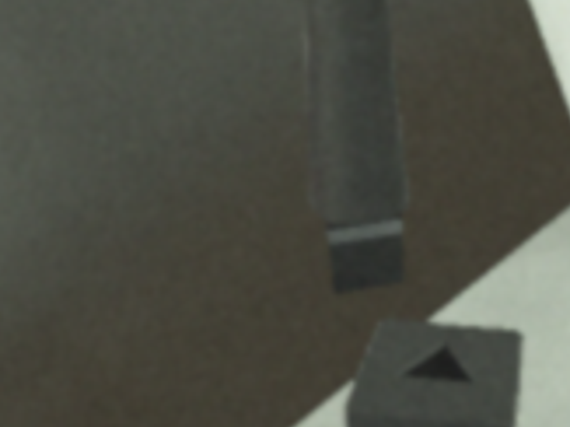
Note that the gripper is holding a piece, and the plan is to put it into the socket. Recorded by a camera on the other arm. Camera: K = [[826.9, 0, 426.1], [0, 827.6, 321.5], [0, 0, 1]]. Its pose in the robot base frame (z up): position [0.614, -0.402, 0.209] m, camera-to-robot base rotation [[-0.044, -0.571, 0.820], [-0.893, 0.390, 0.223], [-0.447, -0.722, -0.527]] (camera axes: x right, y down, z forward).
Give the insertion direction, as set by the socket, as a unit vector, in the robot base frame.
[-0.07, 0.44, -0.89]

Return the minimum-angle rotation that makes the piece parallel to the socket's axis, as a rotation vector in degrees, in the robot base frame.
[1, 3, 2]

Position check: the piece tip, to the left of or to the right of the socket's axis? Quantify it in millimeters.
left, 7.8 mm

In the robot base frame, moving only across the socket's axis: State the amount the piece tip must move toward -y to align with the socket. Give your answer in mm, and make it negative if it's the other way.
+7.0

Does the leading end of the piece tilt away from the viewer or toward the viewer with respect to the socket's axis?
away

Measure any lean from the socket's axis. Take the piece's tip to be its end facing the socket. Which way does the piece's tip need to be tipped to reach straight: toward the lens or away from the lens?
Toward the lens, by 4°.

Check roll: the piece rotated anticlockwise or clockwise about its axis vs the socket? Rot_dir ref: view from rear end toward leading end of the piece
anticlockwise

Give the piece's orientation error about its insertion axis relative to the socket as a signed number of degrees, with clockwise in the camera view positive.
-27°

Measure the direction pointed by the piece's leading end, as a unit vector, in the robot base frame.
[-0.01, 0.43, -0.90]

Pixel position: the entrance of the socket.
[439, 365]

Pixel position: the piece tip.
[364, 278]

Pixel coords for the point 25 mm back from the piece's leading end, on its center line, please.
[347, 33]

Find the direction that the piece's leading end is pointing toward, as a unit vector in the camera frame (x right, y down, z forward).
[0.02, 0.83, 0.56]

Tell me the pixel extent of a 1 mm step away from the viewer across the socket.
5.1

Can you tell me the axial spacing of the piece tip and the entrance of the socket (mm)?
10.4 mm

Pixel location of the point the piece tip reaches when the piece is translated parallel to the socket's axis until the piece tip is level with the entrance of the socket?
[368, 362]
